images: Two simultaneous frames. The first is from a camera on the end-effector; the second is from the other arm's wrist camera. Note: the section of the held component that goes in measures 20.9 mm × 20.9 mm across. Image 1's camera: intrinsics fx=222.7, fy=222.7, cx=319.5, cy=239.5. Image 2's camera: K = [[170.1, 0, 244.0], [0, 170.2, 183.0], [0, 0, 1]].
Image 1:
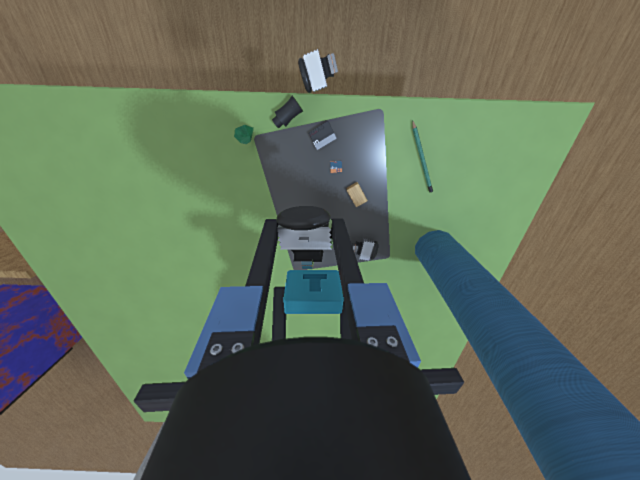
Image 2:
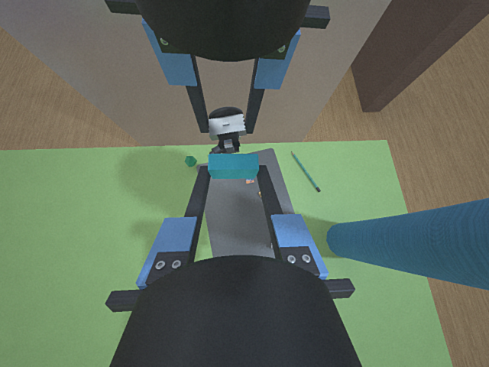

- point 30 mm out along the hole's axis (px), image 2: [234, 135]
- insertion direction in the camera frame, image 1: [-0.03, 0.84, 0.55]
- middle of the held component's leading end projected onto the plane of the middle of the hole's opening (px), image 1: [309, 275]
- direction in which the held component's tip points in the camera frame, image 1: [0.08, 0.82, 0.57]
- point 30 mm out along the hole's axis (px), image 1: [315, 255]
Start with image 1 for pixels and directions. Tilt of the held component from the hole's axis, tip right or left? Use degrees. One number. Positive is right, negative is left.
6
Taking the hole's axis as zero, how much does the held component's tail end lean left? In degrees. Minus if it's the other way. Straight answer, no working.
6
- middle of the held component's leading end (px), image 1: [309, 261]
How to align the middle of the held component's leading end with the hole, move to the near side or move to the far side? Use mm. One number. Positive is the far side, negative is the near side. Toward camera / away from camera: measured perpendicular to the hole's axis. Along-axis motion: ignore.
-9
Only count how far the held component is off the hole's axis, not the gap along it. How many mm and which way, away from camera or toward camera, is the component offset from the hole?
9 mm away from the camera.
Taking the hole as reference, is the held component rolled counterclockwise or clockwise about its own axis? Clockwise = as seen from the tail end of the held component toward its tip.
clockwise
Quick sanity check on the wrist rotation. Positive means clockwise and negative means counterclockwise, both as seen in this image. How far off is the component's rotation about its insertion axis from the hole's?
8°
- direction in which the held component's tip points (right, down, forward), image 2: [0.13, 0.98, -0.17]
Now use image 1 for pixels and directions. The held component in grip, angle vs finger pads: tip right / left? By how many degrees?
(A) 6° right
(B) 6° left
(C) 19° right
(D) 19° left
A
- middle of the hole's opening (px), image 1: [315, 282]
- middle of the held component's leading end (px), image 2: [230, 150]
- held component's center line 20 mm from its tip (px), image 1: [306, 243]
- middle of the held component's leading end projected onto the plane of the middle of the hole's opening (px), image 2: [230, 163]
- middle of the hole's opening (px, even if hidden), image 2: [234, 160]
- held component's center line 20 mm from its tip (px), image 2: [228, 134]
